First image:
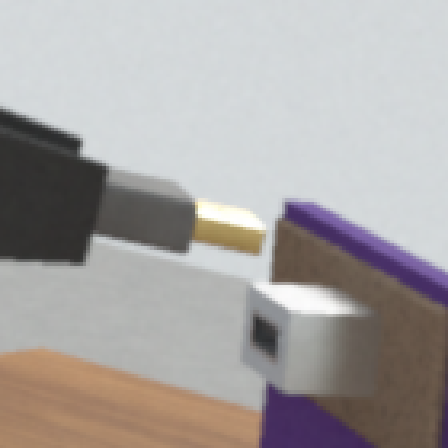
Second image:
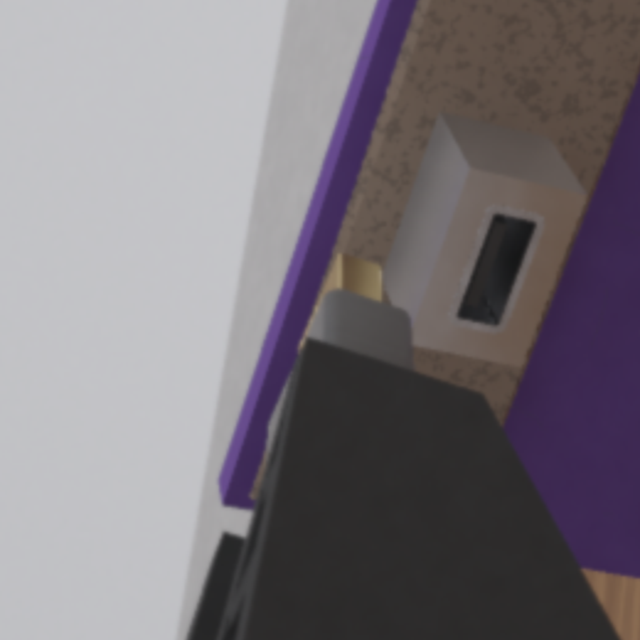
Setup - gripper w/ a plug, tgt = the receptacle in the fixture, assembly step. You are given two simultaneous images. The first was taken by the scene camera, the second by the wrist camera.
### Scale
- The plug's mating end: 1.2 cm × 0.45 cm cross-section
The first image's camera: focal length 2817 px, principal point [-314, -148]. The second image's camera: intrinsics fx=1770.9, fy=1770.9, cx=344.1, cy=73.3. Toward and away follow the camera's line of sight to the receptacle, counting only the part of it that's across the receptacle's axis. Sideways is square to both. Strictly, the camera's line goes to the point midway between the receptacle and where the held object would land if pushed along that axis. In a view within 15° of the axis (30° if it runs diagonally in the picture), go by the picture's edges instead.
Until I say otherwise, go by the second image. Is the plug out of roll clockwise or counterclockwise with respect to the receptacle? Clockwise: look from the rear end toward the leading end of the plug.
clockwise

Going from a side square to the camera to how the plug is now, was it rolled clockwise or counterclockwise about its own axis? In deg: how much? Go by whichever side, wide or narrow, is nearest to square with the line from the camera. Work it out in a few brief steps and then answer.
Across its leading end, its midline runs from [318, 300] to [360, 314]
Square to the camera, that would run from [316, 307] to [361, 307]
So it's rolled about 20° clockwise
Answer: clockwise, 20°

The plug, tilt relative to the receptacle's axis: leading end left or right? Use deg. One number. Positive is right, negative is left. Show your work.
Leading end at [339, 307]
10 mm back along its center line: [339, 360]
If it were straight, that would be at [355, 357]
The difference has a component of 16.0 px left
At about 10.5 px/mm, that's 16.0 / 10.5 = 1.5 mm
Its rear end leans asin(1.5 / 10) = 9° that way, so its leading end points right
Answer: 9
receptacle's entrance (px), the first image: [265, 336]
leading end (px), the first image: [254, 234]
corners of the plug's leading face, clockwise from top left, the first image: [248, 212], [267, 229], [260, 257], [241, 239]
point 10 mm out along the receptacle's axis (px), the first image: [204, 332]
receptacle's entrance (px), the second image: [496, 270]
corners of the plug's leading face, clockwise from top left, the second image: [339, 250], [381, 265], [339, 362], [297, 348]
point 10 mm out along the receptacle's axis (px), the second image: [520, 318]
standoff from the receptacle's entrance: 0.8 mm
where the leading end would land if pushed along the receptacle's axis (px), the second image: [338, 303]
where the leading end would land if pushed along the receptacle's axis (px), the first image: [259, 234]
